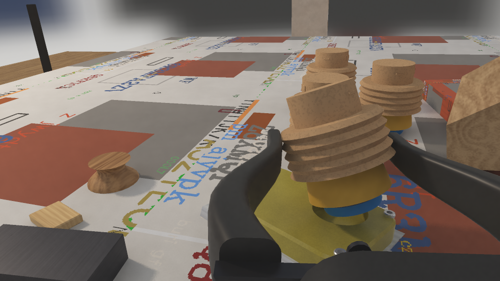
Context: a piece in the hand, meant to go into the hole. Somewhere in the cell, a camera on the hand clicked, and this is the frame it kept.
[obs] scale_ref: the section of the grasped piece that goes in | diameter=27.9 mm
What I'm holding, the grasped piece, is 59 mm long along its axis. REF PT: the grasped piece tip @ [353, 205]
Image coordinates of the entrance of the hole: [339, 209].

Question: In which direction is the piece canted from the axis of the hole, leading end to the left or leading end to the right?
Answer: right
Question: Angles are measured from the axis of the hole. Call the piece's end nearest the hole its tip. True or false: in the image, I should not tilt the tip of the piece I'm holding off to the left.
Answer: False
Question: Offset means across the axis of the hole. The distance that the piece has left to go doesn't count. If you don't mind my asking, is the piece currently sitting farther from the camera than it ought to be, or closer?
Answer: closer
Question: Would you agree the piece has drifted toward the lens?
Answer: Yes
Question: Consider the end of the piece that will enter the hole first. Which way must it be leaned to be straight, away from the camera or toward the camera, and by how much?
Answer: Away from the camera, 7°
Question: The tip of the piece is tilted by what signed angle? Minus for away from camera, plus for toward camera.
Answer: +7°
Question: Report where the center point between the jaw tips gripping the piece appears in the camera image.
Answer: [331, 140]
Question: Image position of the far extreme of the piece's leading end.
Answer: [355, 195]
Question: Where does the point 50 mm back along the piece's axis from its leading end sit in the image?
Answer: [324, 106]
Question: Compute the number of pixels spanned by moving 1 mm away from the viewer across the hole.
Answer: 1.0
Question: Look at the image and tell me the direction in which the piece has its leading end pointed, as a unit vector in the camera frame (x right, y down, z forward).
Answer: [0.30, 0.95, 0.09]
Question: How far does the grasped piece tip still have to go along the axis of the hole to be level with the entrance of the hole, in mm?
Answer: 8 mm
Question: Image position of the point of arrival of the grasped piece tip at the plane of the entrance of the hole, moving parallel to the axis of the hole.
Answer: [351, 219]
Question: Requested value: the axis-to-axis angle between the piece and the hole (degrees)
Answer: 23 degrees
